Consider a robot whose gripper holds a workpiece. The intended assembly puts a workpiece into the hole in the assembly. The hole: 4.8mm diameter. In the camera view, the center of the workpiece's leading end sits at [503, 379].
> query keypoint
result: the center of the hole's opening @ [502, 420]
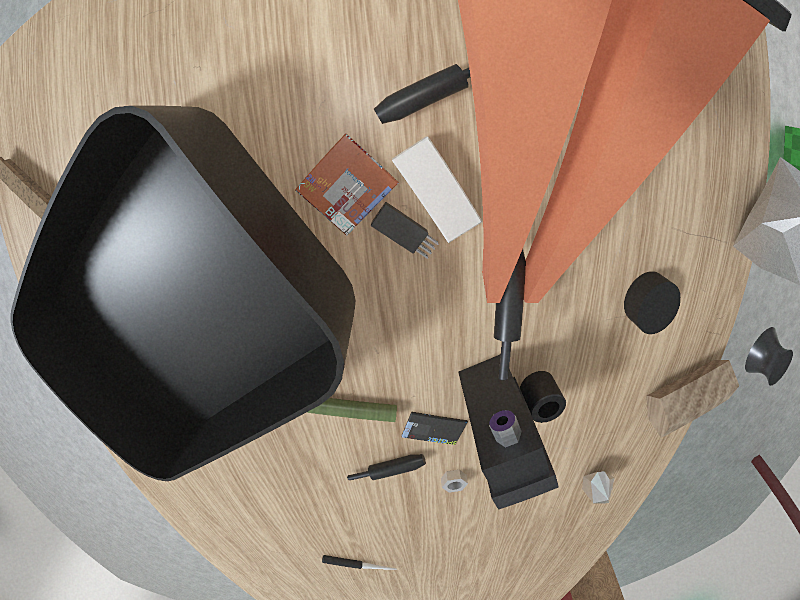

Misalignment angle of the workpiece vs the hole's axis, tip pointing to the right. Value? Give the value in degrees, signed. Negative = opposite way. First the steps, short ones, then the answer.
Tip at [503, 379]
30 mm back along its center line: [509, 307]
If it were straight, that would be at [480, 322]
The difference has a component of 34.0 px to the right
At about 2.64 px/mm, that's 34.0 / 2.64 = 12.9 mm
Its back end leans asin(12.9 / 30) = 25° that way, so its tip points to the left
So: -25

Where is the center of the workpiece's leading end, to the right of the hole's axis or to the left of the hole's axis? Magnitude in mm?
6.6 mm right

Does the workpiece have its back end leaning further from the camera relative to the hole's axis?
yes

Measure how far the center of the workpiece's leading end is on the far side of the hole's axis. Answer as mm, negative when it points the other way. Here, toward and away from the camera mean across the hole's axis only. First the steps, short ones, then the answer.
Tip at [503, 379], hole at [502, 420]
Gap along the axis ≈ 7.7 mm
Pushed straight in, it lands at [507, 391]
Its miss has a component of 24.9 px further from the camera
Scale that way ≈ 1.74 px/mm
Offset = 24.9 / 1.74 = 14.3 mm
So: +14.3
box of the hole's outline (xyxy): [496, 416, 508, 425]
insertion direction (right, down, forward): [0.43, 0.80, 0.41]
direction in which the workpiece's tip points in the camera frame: [0.00, 0.98, 0.21]
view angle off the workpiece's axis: 66°
